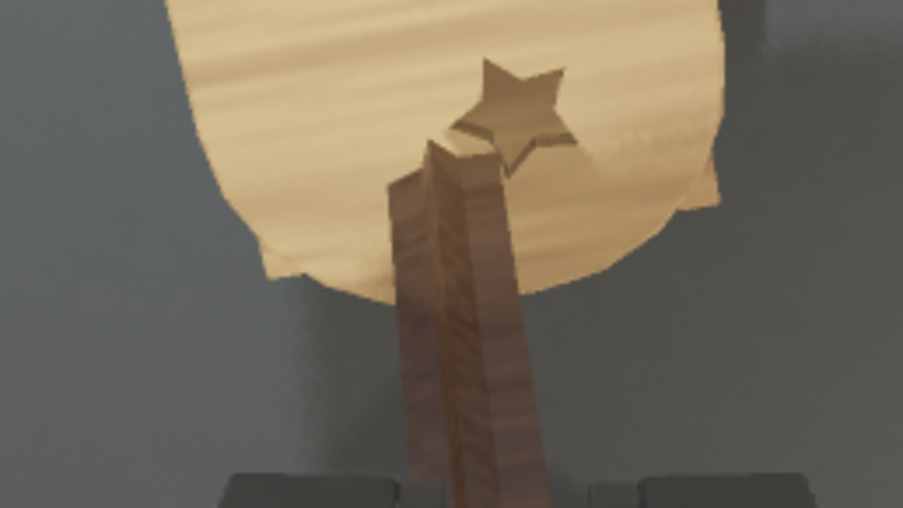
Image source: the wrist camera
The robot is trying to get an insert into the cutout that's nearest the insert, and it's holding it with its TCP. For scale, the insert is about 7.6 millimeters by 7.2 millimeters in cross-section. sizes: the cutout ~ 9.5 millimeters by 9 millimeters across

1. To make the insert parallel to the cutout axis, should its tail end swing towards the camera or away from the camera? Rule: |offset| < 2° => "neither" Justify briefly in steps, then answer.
Tip at (448, 181)
20 mm back along its center line: (475, 412)
If it were straight, that would be at (432, 309)
The difference has a component of 110.4 px away from the camera
At about 16.06 px/mm, that's 110.4 / 16.06 = 6.9 mm
Its tail end leans asin(6.9 / 20) = 20° that way, so its tip points towards the camera
So: towards

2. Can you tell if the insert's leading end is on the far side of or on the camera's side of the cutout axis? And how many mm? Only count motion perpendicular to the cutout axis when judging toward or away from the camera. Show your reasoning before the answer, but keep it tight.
Tip at (448, 181), cutout at (516, 115)
Gap along the axis ≈ 12.2 mm
Pushed straight in, it lands at (455, 122)
Its miss has a component of 11.3 px away from the camera
Scale that way ≈ 13.32 px/mm
Offset = 11.3 / 13.32 = 0.8 mm
So: 0.8 mm to the far side

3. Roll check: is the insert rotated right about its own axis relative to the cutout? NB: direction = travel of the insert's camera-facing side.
yes

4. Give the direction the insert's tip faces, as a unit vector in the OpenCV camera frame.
[-0.10, -0.55, 0.83]
